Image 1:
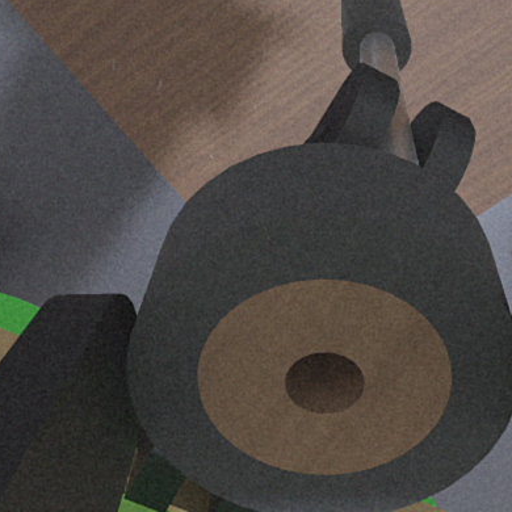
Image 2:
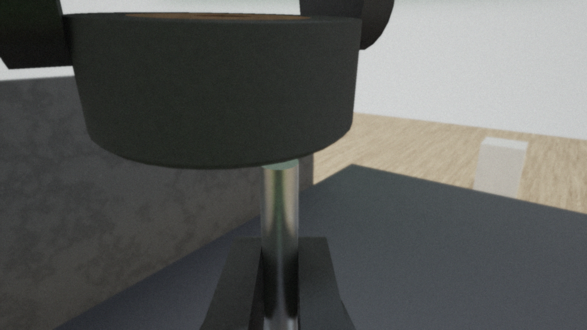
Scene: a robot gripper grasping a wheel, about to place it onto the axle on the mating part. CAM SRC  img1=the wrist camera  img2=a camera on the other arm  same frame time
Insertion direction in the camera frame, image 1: [0.00, -0.39, 0.92]

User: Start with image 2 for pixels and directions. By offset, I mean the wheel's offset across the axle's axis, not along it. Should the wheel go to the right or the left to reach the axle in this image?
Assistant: The right
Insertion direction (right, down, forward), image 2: [0.00, 0.93, 0.38]

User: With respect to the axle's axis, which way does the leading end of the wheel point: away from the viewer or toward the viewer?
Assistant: Away

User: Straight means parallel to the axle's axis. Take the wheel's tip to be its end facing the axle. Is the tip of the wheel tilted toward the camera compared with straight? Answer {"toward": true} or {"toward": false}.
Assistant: {"toward": false}
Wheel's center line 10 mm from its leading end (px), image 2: (223, 36)
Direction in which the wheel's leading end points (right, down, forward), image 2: [-0.02, 0.91, 0.41]

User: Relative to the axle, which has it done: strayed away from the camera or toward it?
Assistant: toward

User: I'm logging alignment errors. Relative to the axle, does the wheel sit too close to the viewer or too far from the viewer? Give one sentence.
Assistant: It sits too close to the viewer.

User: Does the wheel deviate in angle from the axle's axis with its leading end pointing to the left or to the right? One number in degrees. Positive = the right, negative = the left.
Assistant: -1

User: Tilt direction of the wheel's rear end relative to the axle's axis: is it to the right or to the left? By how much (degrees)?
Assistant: Right, 1 degree
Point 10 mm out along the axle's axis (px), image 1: (411, 293)
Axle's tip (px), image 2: (278, 161)
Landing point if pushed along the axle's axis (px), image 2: (232, 175)
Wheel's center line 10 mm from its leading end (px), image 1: (325, 364)
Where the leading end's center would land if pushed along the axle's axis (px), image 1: (327, 244)
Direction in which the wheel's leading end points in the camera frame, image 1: [-0.01, -0.43, 0.90]
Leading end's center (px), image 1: (326, 288)
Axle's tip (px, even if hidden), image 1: (403, 234)
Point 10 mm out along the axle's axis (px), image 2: (277, 94)
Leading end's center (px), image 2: (228, 119)
